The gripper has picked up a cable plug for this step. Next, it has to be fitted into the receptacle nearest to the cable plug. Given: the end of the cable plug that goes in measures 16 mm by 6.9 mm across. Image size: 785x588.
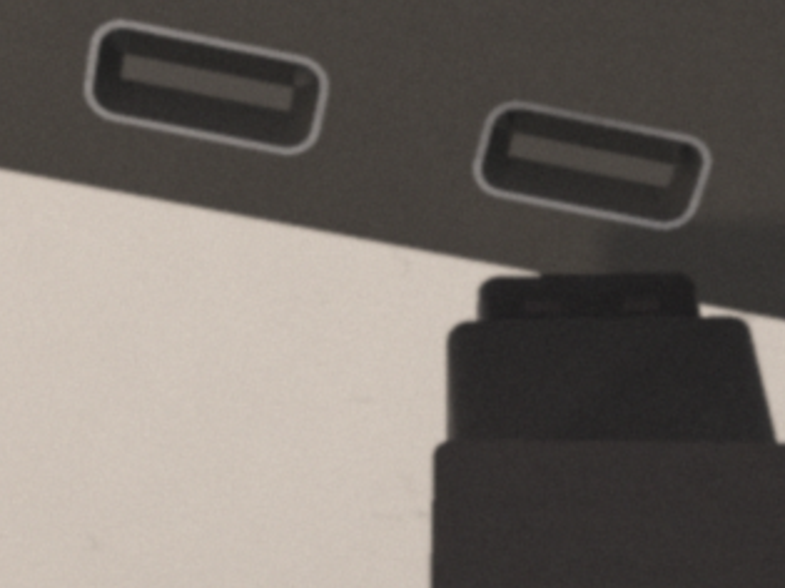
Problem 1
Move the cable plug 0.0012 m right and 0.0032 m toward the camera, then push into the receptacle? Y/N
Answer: No. Swing the cable plug's tail end 3° left, pivoting on its leading end. Turn it 12° clockwise, as seen from its tail end. Then make that move, and slide it straight in.
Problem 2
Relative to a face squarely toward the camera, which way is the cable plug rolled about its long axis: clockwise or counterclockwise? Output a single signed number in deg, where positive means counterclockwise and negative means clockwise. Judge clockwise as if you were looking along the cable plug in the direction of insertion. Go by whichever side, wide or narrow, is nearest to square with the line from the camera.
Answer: -9
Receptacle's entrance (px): (592, 165)
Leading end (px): (585, 311)
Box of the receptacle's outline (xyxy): [475, 102, 710, 226]
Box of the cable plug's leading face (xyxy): [475, 270, 696, 351]
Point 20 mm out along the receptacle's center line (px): (602, 317)
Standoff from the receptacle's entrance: 0.0146 m
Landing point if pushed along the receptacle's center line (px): (578, 202)
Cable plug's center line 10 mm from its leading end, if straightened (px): (590, 394)
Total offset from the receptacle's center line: 0.0034 m
